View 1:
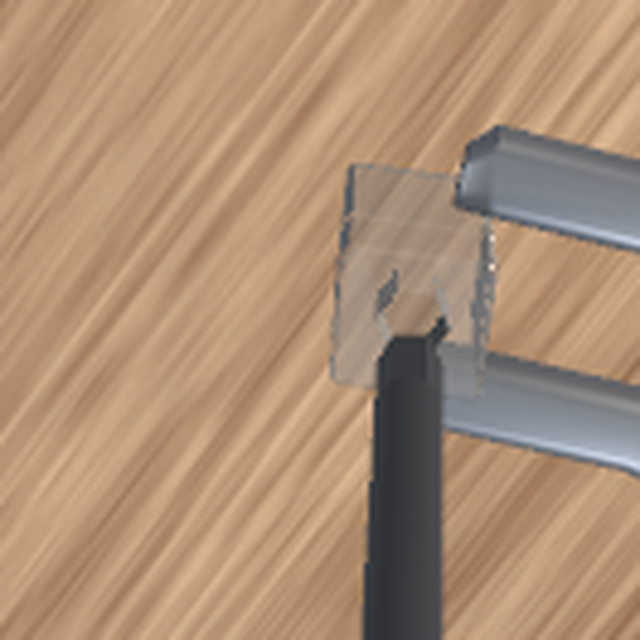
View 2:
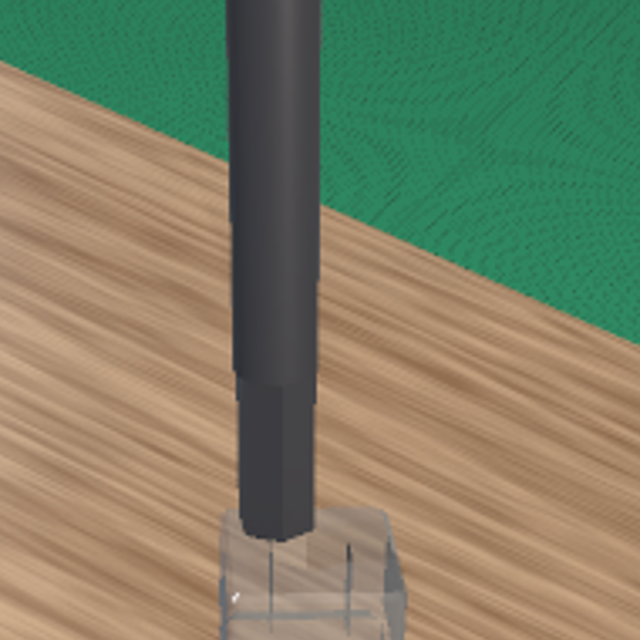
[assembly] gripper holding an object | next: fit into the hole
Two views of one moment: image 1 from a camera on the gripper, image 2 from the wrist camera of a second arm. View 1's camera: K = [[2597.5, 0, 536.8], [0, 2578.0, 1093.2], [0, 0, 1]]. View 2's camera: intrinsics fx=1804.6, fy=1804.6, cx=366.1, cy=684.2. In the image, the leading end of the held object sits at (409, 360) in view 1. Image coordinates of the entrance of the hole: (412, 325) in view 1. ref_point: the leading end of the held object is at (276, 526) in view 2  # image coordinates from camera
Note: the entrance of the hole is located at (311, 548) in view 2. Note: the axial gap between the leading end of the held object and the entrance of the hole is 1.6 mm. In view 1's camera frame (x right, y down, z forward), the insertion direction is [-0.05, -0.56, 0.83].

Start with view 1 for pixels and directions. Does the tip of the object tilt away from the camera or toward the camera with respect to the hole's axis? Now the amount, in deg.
toward, 1 degree
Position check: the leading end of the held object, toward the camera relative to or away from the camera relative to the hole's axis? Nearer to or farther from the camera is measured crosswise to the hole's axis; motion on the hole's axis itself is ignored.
away
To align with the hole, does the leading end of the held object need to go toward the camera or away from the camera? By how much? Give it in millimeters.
toward, 2 mm
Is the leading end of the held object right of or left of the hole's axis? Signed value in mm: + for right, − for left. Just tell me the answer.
0
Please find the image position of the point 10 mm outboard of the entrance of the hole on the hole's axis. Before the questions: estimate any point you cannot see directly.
(413, 371)
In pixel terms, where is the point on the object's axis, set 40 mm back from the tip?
(403, 592)
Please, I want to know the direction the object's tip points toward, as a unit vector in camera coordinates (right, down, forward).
[-0.03, -0.58, 0.81]
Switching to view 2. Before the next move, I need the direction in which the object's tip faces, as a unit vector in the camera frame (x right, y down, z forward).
[-0.02, 0.84, 0.54]
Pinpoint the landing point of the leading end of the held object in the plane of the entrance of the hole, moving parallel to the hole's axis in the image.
(276, 549)
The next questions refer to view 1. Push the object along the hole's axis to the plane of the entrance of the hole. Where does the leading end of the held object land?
(409, 353)
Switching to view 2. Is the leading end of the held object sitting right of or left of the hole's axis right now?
left
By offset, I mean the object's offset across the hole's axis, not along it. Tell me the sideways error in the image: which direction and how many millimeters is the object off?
Left, 2 mm
